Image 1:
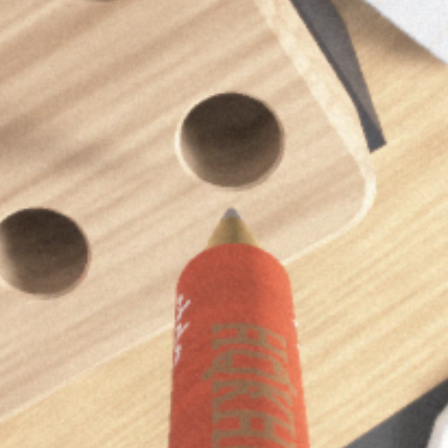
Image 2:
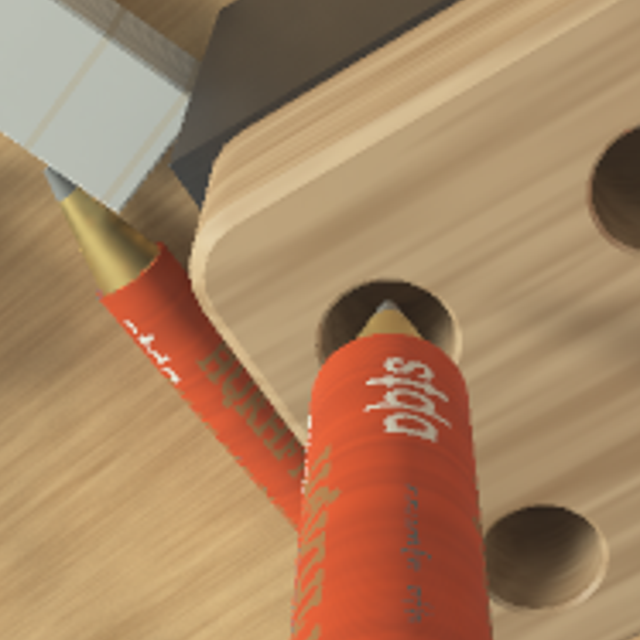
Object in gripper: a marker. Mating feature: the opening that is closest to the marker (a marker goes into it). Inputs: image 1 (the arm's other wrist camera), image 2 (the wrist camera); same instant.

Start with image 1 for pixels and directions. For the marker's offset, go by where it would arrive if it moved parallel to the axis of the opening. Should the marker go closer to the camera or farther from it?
Closer
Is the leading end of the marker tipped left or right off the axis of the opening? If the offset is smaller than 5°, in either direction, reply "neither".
neither
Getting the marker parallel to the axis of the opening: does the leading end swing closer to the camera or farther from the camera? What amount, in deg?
farther, 2°
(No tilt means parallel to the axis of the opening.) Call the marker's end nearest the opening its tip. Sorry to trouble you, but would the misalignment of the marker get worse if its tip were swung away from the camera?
No
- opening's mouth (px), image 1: [230, 142]
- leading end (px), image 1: [231, 212]
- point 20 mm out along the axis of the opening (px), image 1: [231, 194]
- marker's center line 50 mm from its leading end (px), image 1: [237, 409]
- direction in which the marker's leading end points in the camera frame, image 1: [-0.01, -0.43, 0.90]
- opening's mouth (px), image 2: [388, 343]
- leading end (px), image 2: [388, 307]
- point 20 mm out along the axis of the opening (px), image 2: [390, 426]
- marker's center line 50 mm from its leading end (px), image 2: [390, 540]
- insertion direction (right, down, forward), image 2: [0.01, -0.35, 0.94]
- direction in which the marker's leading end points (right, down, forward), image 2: [0.01, -0.32, 0.95]
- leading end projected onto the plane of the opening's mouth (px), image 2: [388, 278]
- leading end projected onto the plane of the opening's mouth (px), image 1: [230, 191]
